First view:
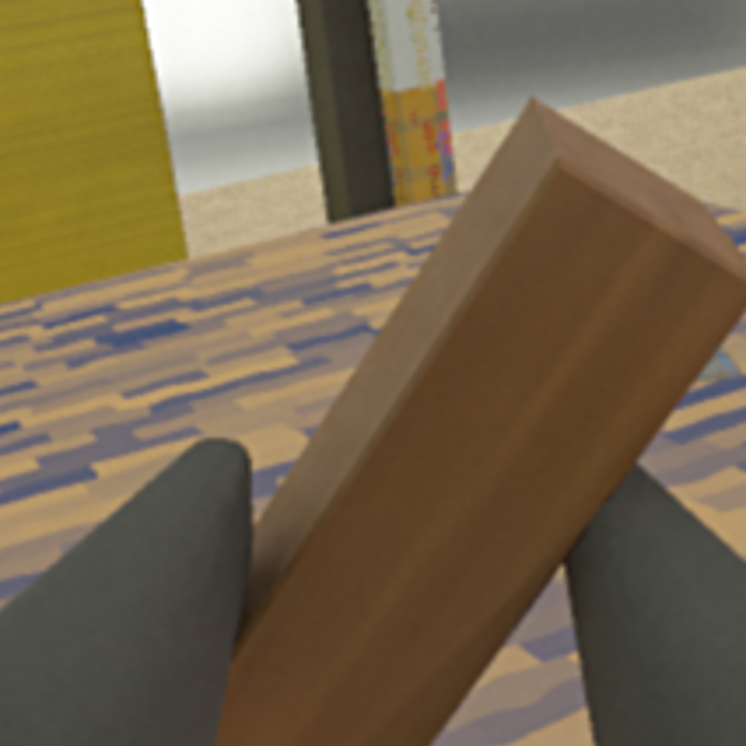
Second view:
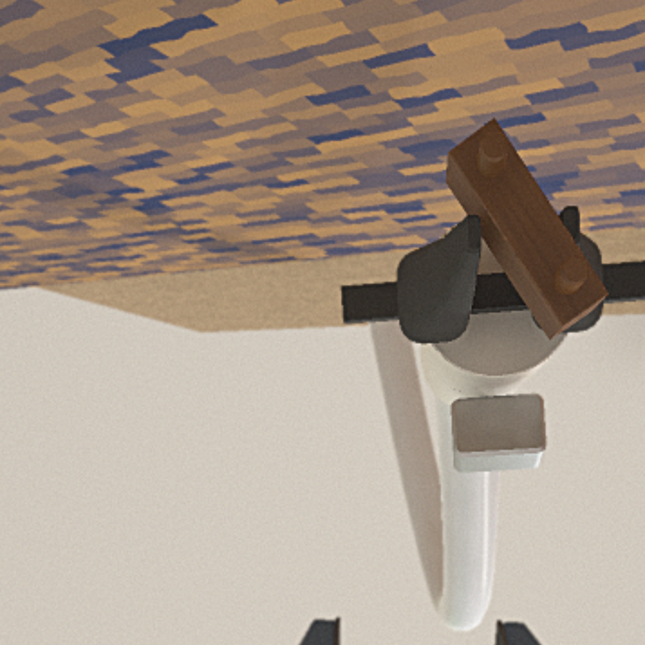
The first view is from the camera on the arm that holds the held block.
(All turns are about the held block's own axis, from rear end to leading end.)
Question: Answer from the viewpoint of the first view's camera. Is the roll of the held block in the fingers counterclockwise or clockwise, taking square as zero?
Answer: Clockwise
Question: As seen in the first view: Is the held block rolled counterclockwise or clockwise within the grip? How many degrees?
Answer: Clockwise, 31°
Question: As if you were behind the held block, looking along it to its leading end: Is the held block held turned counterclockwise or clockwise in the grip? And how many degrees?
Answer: Clockwise, 31°
